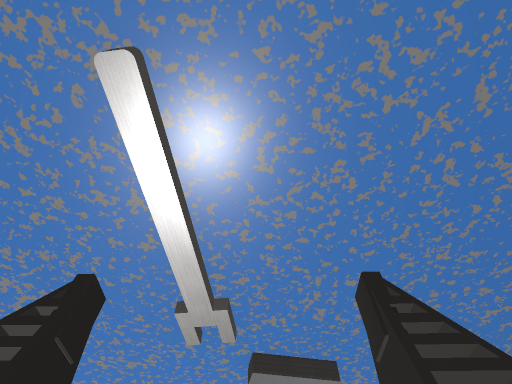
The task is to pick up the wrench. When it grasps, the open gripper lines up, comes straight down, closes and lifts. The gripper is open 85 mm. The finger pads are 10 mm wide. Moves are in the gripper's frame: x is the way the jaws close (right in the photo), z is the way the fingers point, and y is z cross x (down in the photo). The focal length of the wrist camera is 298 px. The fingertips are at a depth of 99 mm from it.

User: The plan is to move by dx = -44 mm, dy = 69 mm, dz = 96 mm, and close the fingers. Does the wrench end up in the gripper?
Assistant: Yes.

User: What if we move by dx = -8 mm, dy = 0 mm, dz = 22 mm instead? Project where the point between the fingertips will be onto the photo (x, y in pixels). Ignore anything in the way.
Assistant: (213, 240)

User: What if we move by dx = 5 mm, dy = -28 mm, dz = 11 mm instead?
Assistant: (242, 196)

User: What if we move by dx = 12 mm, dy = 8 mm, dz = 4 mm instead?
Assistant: (264, 293)

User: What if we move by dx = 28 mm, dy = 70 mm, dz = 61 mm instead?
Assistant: (287, 282)

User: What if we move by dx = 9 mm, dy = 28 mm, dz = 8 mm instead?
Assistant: (256, 315)

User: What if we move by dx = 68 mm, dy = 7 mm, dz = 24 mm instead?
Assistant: (399, 249)

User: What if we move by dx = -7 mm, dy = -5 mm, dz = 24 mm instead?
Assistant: (213, 227)

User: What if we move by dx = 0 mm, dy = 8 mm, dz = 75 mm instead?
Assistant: (240, 186)
